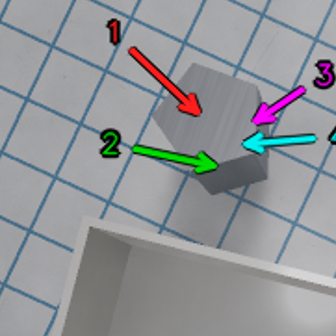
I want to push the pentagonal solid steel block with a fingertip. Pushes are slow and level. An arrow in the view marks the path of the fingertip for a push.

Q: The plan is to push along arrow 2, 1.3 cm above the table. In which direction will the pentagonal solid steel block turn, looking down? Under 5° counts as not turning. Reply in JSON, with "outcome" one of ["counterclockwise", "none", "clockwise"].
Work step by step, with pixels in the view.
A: The push goes from [135, 148] to [213, 165].
In the view, it goes mostly right.
The center of mass is at [219, 134]. Projected to the push's height, it's at [223, 140].
The push's line passes below the center of mass.
Pushing right, below the center of mass, turns it counterclockwise.
Answer: {"outcome": "counterclockwise"}
